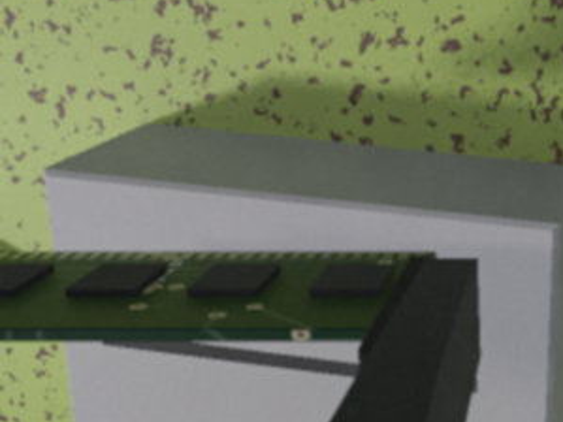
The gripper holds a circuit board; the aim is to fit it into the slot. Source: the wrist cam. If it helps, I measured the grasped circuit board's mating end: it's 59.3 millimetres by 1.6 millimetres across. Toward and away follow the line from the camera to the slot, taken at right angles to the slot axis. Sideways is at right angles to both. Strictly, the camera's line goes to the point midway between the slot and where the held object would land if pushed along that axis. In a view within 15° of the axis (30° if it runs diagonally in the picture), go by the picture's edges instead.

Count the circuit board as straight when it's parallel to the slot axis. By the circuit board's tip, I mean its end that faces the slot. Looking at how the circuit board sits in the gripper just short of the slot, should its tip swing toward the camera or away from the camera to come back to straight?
Its tip should swing 11° toward the camera.

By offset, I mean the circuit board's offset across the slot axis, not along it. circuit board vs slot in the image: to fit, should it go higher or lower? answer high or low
low

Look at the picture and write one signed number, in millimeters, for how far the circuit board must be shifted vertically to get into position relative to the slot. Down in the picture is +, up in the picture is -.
+17.6 mm

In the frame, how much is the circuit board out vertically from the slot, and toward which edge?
17.6 mm, toward the top edge

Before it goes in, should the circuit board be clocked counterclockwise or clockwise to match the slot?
clockwise

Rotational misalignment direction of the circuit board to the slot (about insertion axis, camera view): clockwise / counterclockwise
counterclockwise

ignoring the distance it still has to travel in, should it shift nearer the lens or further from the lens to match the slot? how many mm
further from the lens, 14.8 mm

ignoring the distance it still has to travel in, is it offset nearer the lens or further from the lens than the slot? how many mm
nearer the lens, 14.8 mm
